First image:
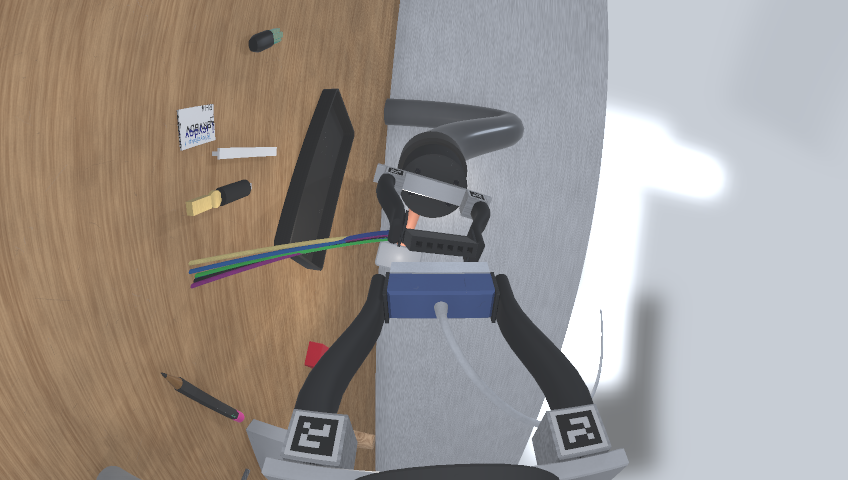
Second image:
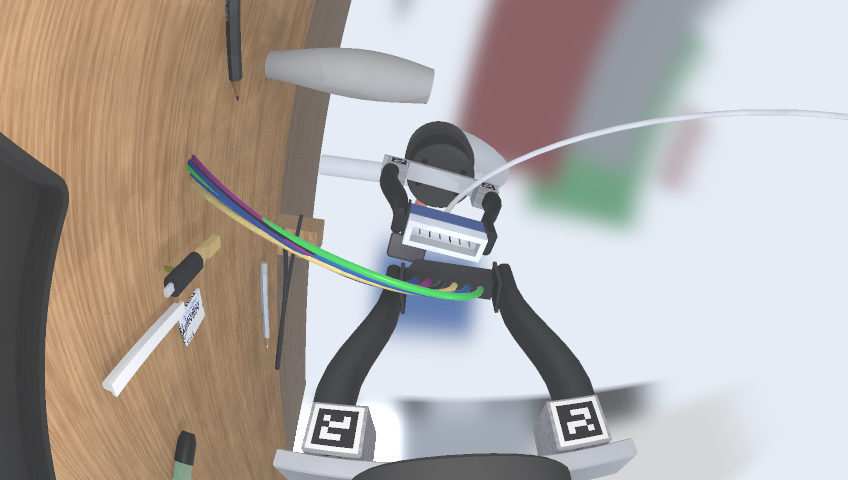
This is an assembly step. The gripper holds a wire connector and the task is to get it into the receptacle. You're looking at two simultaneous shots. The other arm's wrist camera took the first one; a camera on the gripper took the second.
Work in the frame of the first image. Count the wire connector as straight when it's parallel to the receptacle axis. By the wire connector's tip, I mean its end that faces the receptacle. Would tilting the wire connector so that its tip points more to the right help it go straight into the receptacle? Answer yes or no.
no
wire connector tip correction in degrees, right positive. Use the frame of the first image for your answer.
-16
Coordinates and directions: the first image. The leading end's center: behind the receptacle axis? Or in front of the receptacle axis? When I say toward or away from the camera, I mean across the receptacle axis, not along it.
in front
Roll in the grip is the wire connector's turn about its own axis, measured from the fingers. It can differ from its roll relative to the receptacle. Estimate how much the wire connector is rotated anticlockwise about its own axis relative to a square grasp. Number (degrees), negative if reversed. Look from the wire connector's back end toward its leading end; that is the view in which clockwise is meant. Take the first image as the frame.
-6
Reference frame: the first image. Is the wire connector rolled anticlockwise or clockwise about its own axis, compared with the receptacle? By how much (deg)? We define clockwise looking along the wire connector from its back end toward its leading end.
anticlockwise, 12°
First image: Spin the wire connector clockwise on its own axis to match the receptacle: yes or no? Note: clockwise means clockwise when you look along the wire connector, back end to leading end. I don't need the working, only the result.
yes
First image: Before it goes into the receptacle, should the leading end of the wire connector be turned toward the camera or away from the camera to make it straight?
away
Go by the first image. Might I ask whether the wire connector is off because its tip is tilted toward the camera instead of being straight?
Yes
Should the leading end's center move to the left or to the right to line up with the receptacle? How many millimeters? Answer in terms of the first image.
left, 4.2 mm
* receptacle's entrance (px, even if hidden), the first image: (439, 275)
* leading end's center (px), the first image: (445, 247)
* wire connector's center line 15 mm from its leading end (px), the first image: (437, 240)
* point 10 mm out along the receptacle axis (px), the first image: (438, 264)
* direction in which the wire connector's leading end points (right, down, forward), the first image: [0.25, 0.23, -0.94]
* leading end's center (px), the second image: (452, 271)
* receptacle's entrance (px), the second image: (445, 242)
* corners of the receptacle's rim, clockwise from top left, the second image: (413, 226), (480, 244), (475, 257), (409, 240)
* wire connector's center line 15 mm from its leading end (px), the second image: (449, 281)
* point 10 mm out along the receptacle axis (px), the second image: (445, 251)
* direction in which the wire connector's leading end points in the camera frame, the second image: [0.20, -0.21, 0.96]
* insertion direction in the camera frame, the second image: [0.02, -0.51, 0.86]
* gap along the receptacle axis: 23.4 mm
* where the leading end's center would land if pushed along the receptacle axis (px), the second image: (450, 247)
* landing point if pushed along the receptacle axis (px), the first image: (447, 271)
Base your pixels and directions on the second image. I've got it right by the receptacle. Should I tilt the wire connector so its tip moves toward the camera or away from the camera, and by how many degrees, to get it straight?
Tip toward the camera, 19°
